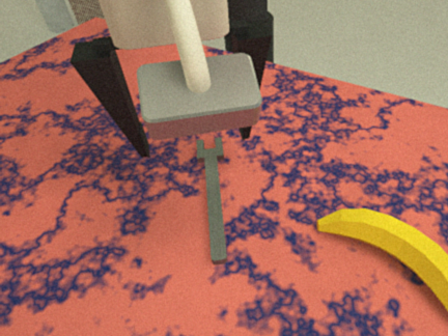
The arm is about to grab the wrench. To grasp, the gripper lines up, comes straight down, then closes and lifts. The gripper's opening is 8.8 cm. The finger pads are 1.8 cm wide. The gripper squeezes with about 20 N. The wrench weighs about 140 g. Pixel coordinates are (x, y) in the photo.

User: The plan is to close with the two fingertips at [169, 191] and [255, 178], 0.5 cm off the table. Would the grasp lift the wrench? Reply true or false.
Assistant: true
